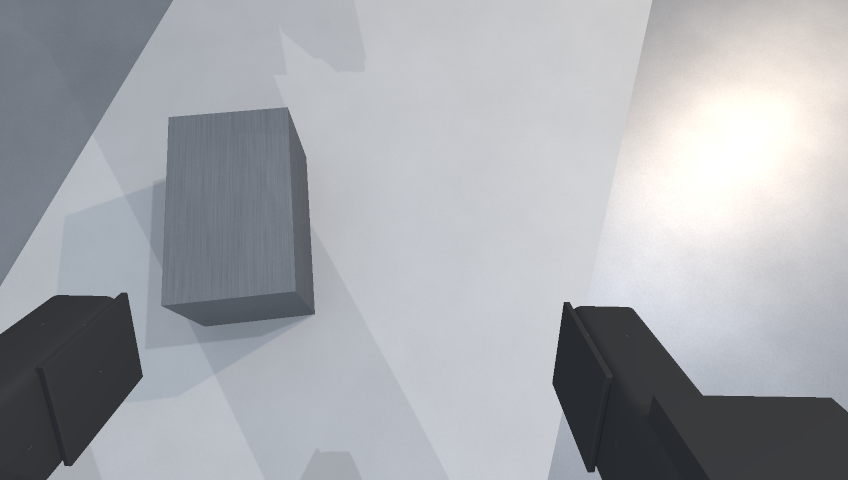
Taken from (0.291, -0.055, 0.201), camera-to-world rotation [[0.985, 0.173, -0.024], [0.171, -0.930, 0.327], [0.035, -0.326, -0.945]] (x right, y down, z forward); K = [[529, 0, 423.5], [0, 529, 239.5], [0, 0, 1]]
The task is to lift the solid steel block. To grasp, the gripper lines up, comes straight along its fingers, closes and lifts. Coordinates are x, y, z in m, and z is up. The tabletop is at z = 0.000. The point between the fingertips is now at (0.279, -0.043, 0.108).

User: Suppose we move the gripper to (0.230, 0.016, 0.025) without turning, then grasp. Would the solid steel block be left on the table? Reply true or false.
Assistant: false

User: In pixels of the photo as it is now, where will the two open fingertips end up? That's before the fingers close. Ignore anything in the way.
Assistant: (172, 186) and (376, 191)

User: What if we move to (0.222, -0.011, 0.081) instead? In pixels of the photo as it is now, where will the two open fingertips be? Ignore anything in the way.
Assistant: (7, 182) and (309, 190)

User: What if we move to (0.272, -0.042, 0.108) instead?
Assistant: (103, 321) and (522, 329)

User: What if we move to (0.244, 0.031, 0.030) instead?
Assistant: (219, 147) and (422, 153)

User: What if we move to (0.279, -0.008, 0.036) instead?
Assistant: (281, 263) and (506, 268)

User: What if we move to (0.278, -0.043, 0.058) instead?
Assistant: (224, 364) and (502, 369)

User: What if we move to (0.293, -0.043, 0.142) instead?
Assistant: (114, 310) and (761, 323)
